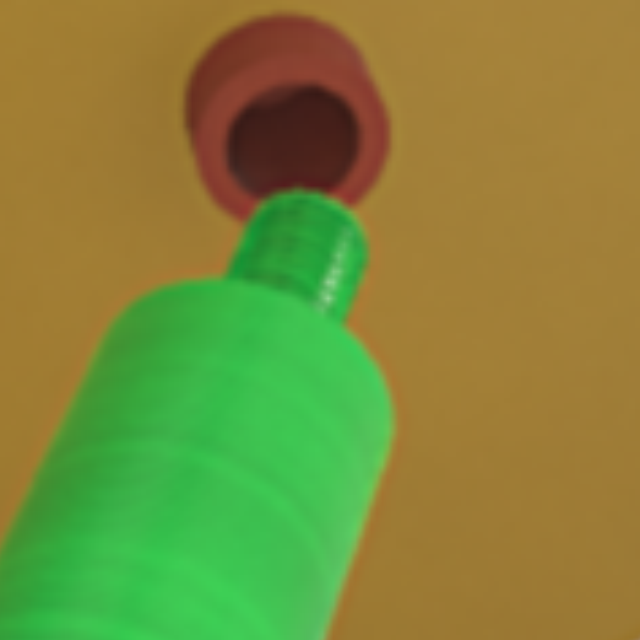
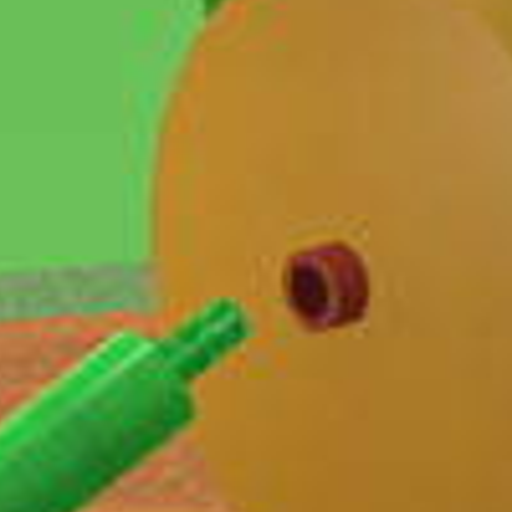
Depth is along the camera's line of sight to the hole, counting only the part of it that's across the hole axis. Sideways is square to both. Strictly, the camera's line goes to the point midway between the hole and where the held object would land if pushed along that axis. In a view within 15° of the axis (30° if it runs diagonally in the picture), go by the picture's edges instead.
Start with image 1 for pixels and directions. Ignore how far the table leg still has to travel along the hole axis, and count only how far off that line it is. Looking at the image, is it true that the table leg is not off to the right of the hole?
Yes

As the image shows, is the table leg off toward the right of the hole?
No

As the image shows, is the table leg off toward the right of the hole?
No

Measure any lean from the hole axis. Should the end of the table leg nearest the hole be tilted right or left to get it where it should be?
left

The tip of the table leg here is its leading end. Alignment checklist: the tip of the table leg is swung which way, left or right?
right

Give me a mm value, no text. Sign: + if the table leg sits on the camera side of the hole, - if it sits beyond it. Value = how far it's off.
1
